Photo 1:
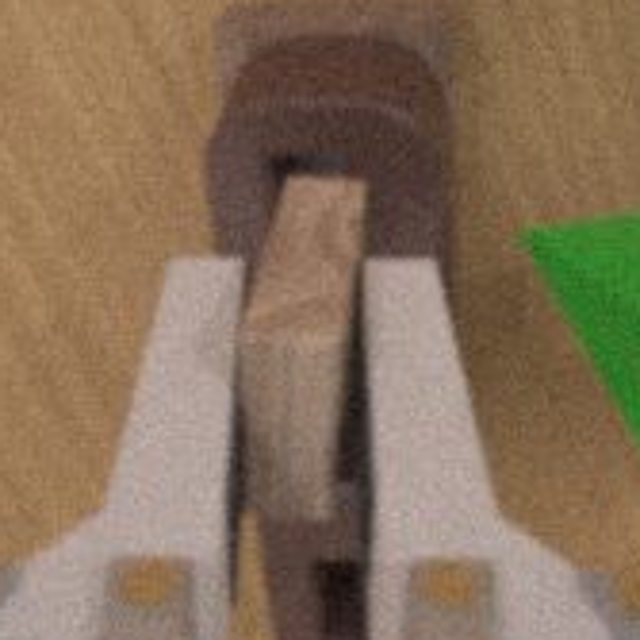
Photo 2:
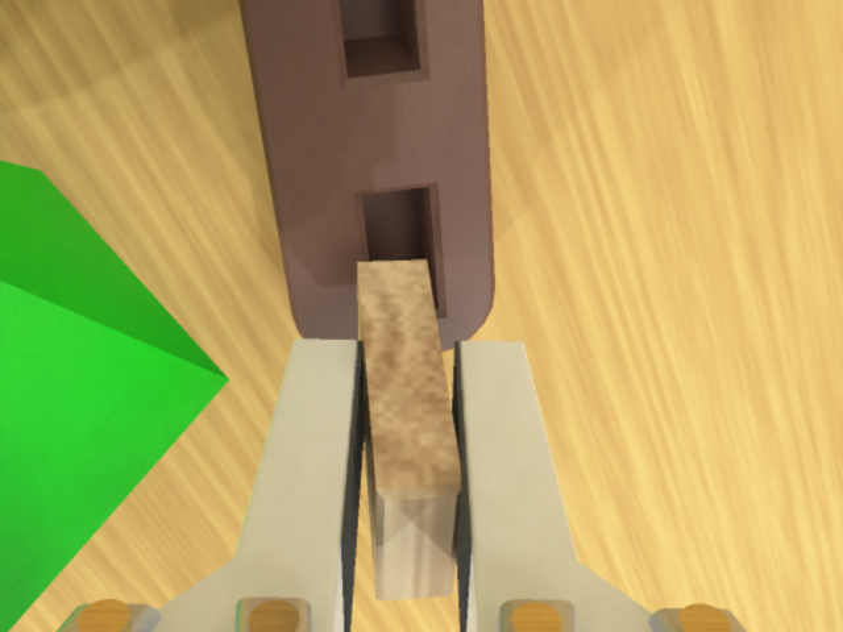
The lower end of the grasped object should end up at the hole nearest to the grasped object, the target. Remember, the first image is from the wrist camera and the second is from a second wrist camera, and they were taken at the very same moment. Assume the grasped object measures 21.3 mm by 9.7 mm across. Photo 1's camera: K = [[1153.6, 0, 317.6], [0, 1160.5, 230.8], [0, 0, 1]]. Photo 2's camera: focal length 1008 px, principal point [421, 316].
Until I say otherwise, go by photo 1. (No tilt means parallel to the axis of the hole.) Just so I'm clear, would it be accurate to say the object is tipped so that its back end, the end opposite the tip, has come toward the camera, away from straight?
Yes

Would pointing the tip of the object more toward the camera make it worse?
No

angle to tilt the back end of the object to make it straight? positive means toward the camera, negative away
-9.9°

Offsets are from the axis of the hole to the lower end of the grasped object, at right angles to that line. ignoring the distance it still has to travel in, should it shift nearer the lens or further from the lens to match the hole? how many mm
further from the lens, 4 mm

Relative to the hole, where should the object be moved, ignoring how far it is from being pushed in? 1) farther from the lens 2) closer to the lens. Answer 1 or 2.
1

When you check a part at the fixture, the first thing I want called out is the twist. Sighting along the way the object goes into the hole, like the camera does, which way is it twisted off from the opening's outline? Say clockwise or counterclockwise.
clockwise

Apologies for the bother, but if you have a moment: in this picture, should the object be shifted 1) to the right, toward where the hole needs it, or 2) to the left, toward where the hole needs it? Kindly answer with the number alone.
2

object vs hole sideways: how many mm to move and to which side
2 mm, left
